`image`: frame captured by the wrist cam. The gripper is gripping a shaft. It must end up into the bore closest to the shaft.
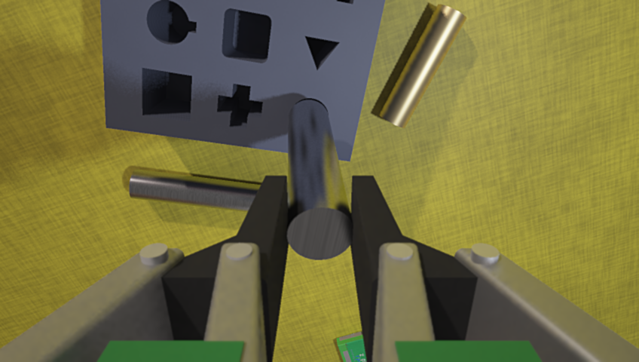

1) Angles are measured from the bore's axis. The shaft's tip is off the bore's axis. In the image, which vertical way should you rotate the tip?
Down
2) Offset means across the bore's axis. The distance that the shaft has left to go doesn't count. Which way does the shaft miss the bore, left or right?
left
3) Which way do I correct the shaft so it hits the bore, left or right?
right
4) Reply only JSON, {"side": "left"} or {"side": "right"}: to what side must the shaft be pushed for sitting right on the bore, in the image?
{"side": "right"}
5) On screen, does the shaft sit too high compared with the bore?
Yes
